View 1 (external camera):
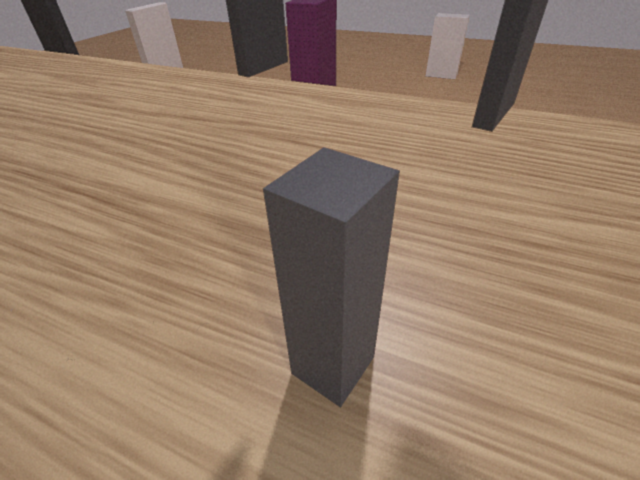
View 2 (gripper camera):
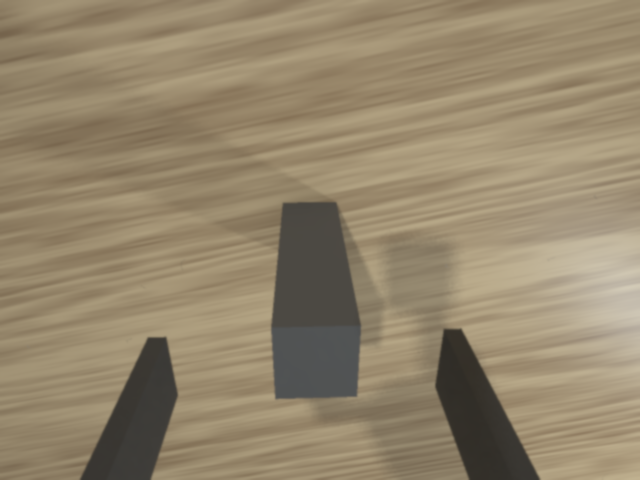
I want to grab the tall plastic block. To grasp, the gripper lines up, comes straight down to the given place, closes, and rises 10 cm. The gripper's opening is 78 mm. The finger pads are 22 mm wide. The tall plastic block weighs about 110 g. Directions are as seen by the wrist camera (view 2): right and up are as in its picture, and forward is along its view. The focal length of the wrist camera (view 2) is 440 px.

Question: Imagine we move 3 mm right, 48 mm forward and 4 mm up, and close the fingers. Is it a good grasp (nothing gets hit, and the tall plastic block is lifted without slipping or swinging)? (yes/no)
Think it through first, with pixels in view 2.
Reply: Open fingertips: [220, 321] and [414, 316]
Their height above the table: 93 mm
Way in: clear.
The fingers overlap it by 22 mm from their tips.
Width at the pads: 30 mm
Once gripped, the pads press on it head-on.
Weight: about 110 g
Center of mass: [312, 279], 3 mm horizontally from the middle of where it's gripped
The pads can hold that.
Answer: yes
